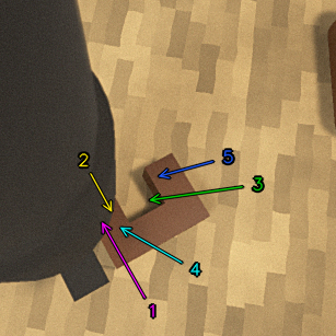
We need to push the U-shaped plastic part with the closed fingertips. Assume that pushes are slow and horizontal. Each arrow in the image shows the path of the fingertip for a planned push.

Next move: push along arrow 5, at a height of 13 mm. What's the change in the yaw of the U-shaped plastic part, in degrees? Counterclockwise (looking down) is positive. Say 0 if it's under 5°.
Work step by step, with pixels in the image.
The push goes from [213, 161] to [159, 176].
In the image, it goes mostly left.
The center of mass is at [146, 215].
The push's line passes above the center of mass.
Pushing left, above the center of mass, turns it counterclockwise.
Answer: 14
